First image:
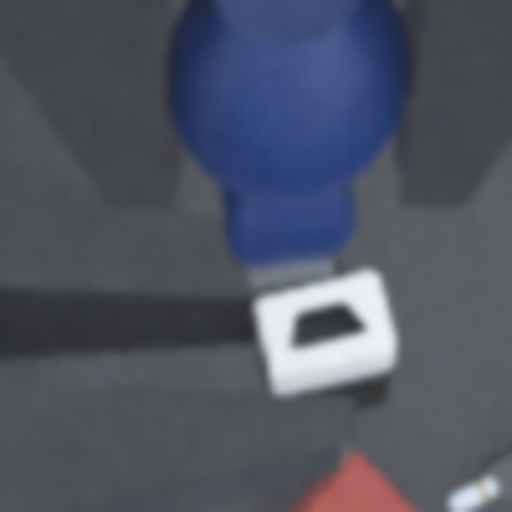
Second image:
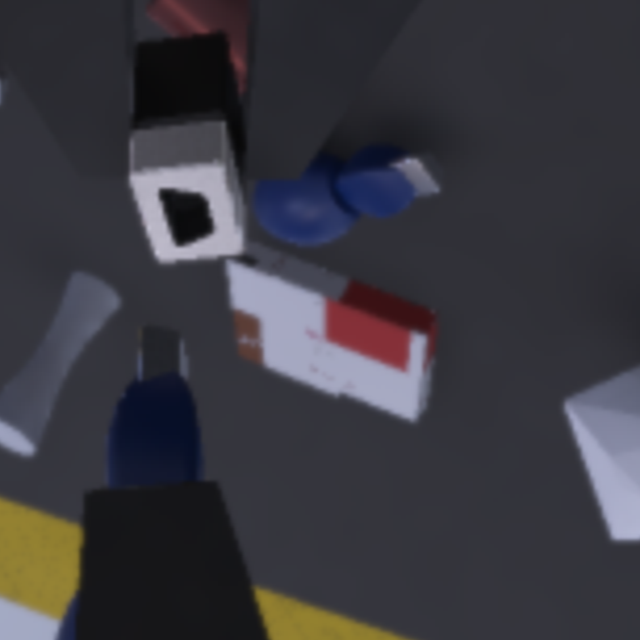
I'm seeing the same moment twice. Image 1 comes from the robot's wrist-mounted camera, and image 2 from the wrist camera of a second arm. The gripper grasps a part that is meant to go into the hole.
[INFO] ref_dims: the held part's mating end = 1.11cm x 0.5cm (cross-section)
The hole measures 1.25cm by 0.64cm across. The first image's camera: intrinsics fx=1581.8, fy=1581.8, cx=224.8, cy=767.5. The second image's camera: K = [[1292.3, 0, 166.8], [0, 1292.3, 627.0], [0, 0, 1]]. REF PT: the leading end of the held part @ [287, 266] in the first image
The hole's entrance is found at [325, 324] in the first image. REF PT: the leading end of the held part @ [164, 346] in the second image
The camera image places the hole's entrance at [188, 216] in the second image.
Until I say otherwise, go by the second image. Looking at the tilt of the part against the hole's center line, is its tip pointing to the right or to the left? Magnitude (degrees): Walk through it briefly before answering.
Tip at [164, 346]
10 mm back along its center line: [161, 416]
If it were straight, that would be at [161, 416]
The difference has a component of 0.7 px to the left
At about 8.18 px/mm, that's 0.7 / 8.18 = 0.1 mm
Its rear end leans asin(0.1 / 10) = 1° that way, so its tip points to the right
So: right, 1 degree

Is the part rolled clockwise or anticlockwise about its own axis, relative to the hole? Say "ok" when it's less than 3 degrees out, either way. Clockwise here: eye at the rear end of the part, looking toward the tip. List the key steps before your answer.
Across its tip, its midline runs from [146, 346] to [182, 346]
Matched to the hole, that would run from [147, 348] to [182, 345]
So it's rolled about 7° clockwise
So: clockwise

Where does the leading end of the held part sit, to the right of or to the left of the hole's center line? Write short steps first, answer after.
Tip at [164, 346], hole at [188, 216]
Gap along the axis ≈ 24.5 mm
Pushed straight in, it lands at [171, 188]
Its miss has a component of 17.9 px to the left
Scale that way ≈ 7.47 px/mm
Offset = 17.9 / 7.47 = 2.4 mm
So: left

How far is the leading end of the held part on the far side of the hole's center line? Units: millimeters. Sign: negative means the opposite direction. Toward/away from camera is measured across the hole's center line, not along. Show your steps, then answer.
The second image: tip at [164, 346], hole at [188, 216]
The first image: tip at [287, 266], hole at [325, 324]
Let g be the gap along the axis, d the offset away from the second image's camera, and s the offset to the right in the second image
s ≈ -2.4 mm
In the second image it looks 15.6 mm out along the axis: 0.78 g + 0.63 d + 0.01 s = 15.6
In the first image it looks -5.3 mm across the axis (right is positive): 1.0 d - 0.05 s = -5.3
Solving: g = 24.4 mm, d = -5.4 mm
So: -5.4

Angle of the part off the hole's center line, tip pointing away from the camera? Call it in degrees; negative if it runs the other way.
-1
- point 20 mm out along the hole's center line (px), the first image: [327, 263]
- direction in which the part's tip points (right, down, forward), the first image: [0.04, 0.13, 0.99]
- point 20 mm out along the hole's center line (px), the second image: [183, 341]
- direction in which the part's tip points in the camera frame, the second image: [0.04, -0.93, 0.35]
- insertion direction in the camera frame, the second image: [0.04, -0.93, 0.36]
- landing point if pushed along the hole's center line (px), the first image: [289, 340]

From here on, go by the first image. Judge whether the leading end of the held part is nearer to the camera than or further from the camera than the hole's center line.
nearer
